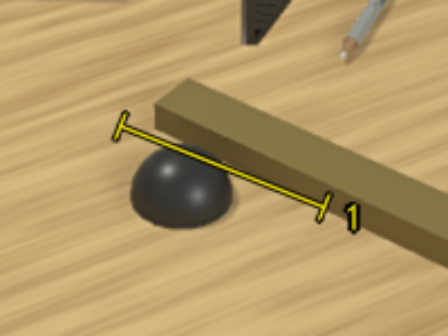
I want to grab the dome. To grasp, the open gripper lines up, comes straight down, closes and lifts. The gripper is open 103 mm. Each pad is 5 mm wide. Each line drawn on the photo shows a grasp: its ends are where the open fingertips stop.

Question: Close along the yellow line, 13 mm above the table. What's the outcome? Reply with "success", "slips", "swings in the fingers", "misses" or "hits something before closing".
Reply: slips
